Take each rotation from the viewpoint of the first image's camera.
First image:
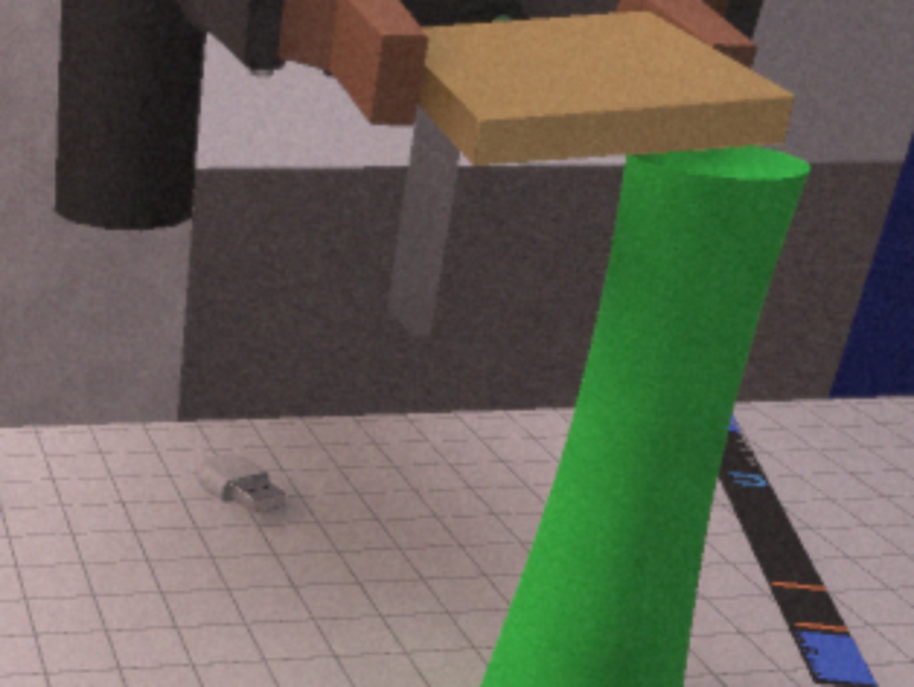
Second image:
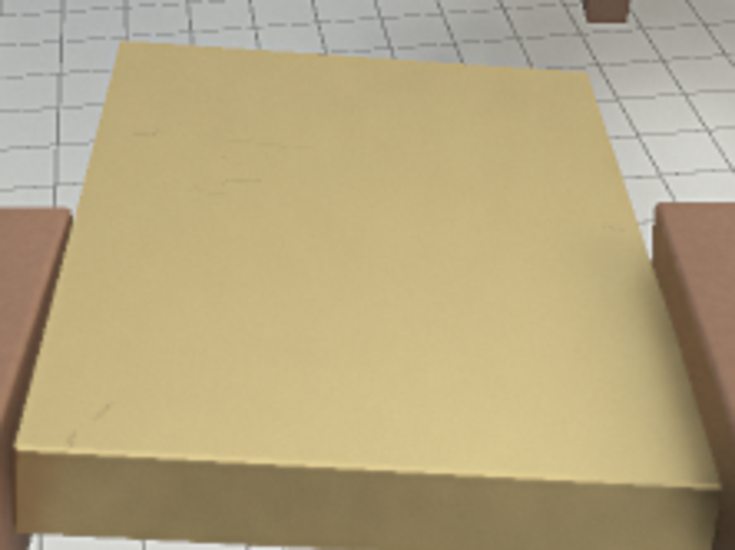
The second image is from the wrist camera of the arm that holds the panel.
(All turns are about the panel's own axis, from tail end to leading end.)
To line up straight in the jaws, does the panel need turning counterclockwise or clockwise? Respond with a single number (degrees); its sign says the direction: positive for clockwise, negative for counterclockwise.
5.4

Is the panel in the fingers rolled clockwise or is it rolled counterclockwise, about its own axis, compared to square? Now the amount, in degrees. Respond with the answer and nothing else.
5.4 degrees counterclockwise
